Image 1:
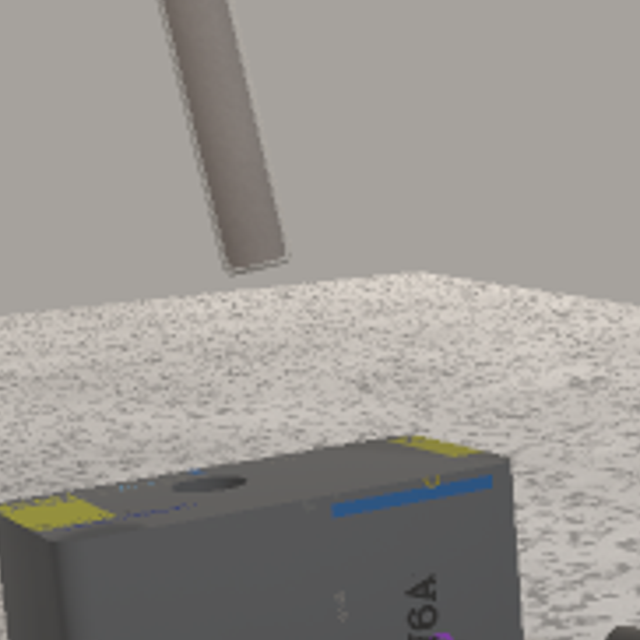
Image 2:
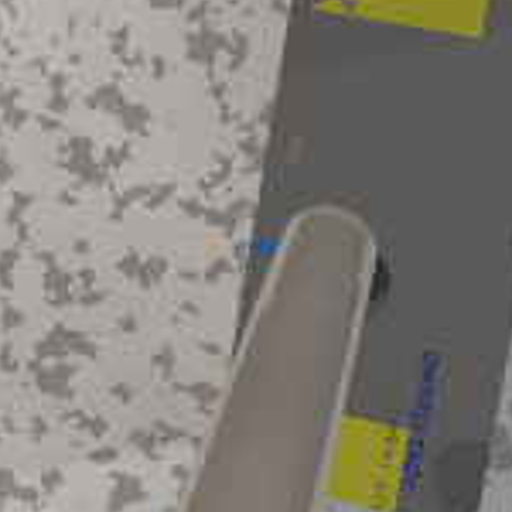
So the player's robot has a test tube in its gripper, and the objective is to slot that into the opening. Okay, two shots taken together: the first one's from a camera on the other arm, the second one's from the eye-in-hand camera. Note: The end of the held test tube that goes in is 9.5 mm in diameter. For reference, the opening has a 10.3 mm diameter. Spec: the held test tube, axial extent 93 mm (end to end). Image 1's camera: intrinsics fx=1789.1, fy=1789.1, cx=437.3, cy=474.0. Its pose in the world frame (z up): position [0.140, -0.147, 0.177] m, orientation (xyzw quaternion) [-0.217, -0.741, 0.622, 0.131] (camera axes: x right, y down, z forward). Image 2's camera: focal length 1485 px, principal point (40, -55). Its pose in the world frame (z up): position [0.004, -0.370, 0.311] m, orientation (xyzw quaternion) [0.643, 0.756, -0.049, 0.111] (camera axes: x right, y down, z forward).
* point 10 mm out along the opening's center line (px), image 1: (201, 410)
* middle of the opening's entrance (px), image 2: (347, 282)
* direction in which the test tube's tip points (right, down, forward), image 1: [0.21, 0.95, 0.21]
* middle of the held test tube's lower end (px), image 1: (259, 268)
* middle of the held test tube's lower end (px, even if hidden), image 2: (329, 246)
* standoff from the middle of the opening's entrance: 27 mm
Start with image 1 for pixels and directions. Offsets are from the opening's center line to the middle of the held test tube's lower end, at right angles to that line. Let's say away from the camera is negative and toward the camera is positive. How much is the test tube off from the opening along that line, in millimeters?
-7 mm
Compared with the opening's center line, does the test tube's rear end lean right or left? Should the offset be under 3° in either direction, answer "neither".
left
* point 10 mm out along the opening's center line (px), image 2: (344, 307)
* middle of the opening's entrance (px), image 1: (208, 484)
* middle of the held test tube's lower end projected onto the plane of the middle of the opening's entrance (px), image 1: (278, 468)
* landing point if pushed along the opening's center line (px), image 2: (339, 185)
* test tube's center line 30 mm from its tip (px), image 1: (205, 42)
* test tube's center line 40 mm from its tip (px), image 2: (269, 444)
